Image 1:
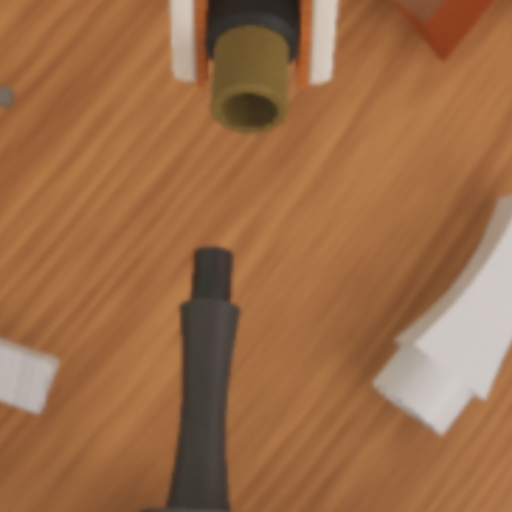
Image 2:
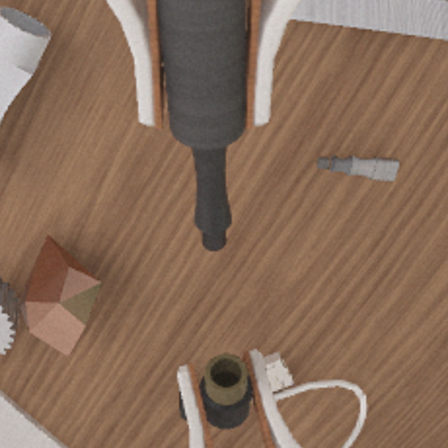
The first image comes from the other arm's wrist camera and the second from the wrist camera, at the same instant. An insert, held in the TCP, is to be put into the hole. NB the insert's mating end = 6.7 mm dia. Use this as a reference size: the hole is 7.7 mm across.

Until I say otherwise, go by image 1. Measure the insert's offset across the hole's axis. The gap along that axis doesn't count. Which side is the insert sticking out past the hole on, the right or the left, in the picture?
left
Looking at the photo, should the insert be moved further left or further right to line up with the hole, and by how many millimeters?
Further right, 4 mm
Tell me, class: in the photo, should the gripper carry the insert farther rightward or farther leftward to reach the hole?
It should carry it farther rightward.
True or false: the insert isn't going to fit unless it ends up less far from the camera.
True
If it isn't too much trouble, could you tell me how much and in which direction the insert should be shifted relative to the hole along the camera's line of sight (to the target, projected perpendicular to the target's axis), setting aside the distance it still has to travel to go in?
37 mm toward the camera
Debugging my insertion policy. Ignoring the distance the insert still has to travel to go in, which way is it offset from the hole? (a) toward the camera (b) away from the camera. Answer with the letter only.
b
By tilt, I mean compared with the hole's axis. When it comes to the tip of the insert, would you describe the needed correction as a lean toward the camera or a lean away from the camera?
Away
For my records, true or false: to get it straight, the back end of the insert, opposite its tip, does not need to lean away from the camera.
True
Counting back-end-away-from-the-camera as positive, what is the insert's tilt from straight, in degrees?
7 degrees
